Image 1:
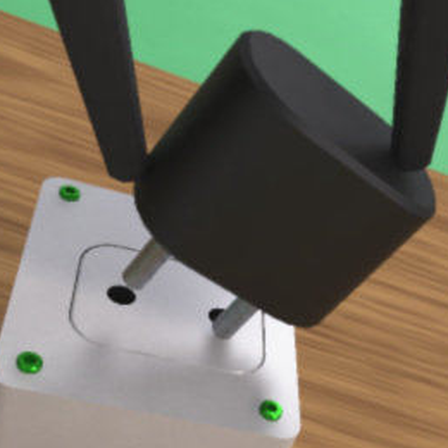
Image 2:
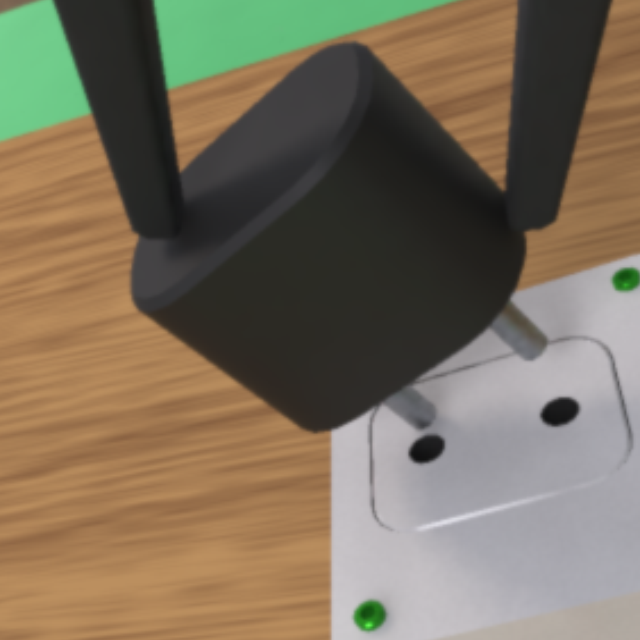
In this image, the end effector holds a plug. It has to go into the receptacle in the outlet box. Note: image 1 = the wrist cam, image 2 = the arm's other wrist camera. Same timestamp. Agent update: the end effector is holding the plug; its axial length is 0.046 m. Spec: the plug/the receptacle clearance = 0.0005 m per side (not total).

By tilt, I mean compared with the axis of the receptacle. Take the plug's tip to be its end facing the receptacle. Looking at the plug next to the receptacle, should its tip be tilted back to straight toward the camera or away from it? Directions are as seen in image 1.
Its tip should be tilted back away from the camera.

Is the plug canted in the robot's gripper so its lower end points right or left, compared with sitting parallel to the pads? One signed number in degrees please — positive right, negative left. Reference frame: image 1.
-41

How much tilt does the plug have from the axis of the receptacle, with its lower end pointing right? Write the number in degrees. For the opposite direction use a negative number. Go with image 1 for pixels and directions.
-20

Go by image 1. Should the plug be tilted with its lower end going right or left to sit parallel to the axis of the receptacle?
right

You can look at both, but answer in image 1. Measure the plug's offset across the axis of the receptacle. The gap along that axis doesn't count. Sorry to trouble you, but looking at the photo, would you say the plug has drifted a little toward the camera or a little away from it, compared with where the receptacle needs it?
toward

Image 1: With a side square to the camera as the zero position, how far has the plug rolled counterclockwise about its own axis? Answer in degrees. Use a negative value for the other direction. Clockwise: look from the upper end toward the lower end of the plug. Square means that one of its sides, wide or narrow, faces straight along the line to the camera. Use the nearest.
23
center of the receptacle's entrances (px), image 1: [172, 306]
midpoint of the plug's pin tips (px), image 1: [176, 307]
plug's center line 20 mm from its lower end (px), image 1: [245, 232]
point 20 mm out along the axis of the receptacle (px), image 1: [199, 220]
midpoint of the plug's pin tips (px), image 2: [480, 385]
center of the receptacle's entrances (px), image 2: [492, 430]
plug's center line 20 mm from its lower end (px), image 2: [384, 301]
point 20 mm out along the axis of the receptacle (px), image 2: [447, 323]
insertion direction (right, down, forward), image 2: [0.35, 0.61, 0.71]
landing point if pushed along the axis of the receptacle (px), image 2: [488, 405]
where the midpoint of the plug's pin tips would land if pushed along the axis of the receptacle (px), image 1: [171, 324]

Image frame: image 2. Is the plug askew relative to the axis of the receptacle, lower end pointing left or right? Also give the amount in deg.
21° right

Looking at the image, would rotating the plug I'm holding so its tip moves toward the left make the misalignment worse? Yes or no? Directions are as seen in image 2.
No
